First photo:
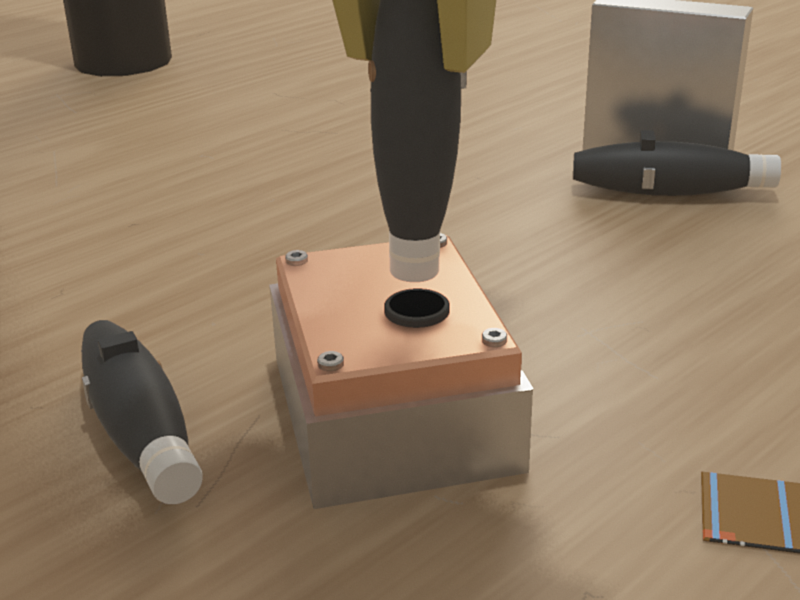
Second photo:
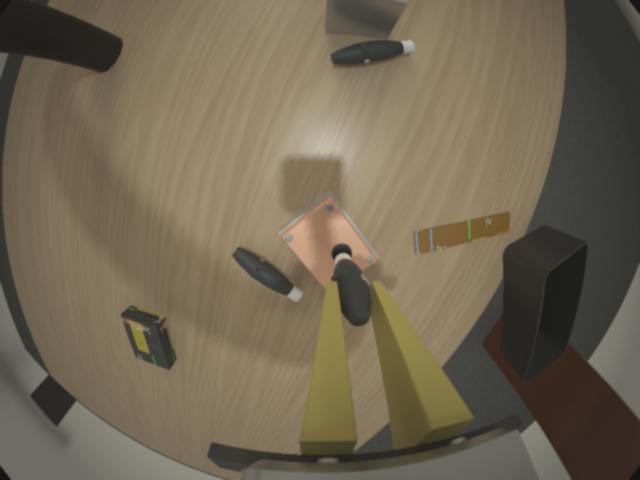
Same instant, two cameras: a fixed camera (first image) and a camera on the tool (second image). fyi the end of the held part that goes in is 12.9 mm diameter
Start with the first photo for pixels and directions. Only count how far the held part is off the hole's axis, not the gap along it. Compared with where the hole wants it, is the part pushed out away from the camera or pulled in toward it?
Pulled in
